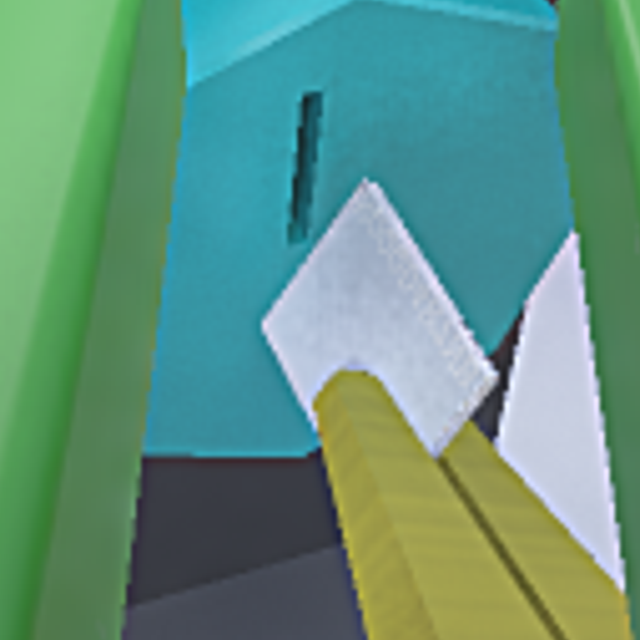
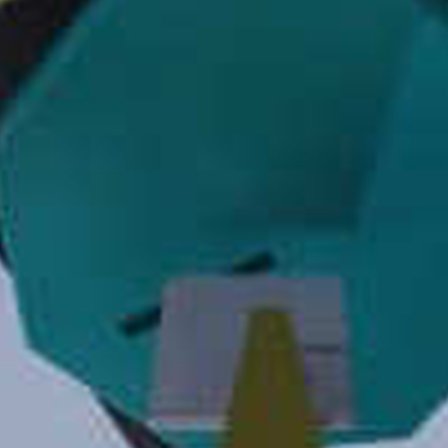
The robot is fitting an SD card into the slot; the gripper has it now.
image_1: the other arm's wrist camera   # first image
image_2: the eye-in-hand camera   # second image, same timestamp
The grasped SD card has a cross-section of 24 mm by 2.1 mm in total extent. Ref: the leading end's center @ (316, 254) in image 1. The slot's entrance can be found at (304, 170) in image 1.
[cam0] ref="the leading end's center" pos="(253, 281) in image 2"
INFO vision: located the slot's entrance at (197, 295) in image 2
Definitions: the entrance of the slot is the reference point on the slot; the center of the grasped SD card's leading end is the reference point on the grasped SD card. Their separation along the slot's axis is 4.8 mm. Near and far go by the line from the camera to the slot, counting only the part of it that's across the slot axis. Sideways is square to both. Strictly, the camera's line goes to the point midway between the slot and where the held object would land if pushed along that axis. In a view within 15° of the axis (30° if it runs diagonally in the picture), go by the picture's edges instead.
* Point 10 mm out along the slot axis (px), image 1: (337, 226)
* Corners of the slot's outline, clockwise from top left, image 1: (301, 94), (324, 89), (307, 241), (286, 246)
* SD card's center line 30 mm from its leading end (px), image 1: (424, 441)
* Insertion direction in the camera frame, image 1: [-0.36, -0.59, 0.72]
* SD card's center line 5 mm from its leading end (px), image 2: (253, 300)
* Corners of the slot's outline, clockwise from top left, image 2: (117, 324), (268, 249), (277, 265), (127, 339)
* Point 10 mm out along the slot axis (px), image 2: (193, 334)
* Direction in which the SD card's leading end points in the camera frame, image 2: [0.00, -0.31, 0.95]
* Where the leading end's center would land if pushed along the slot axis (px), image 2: (254, 263)
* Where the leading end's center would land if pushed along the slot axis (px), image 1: (301, 227)
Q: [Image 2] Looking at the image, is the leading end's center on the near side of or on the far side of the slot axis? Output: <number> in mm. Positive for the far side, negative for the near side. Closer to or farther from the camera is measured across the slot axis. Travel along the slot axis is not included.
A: -6
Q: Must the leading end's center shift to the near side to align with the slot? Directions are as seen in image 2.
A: No
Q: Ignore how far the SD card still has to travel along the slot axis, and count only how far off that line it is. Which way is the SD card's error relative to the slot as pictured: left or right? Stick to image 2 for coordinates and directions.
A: Right
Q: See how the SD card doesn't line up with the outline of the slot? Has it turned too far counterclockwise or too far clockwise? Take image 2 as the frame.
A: clockwise
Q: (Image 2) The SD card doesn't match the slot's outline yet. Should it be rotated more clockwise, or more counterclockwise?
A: It should be rotated more counterclockwise.
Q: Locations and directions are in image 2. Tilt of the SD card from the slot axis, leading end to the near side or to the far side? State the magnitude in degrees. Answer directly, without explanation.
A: 0°
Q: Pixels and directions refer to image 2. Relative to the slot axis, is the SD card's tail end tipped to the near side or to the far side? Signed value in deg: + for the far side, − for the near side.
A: 0
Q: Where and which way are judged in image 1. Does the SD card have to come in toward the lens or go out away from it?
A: in
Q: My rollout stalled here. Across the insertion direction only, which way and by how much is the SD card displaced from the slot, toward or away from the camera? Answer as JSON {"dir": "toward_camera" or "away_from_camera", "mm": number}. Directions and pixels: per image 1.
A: {"dir": "away_from_camera", "mm": 9}
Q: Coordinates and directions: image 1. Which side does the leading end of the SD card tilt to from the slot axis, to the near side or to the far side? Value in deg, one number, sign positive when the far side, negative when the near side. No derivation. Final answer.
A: 0
